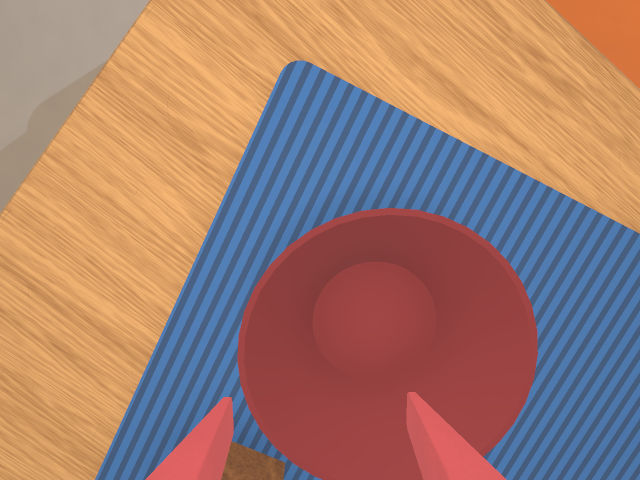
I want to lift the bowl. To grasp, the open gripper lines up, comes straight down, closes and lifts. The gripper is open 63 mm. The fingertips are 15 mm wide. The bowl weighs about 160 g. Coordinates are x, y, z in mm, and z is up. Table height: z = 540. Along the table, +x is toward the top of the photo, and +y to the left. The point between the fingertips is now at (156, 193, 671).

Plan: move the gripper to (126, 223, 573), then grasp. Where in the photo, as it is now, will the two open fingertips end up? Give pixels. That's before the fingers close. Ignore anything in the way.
(213, 369) and (320, 366)

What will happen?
It swings in the fingers, since they grip too far from its center of mass.

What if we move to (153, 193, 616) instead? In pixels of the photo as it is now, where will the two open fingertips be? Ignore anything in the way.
(255, 356) and (385, 353)

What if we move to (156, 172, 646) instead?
(294, 380) and (445, 376)

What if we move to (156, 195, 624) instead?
(248, 358) and (383, 355)

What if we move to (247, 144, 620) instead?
(359, 159) and (501, 156)

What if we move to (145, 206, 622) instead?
(225, 377) and (358, 374)
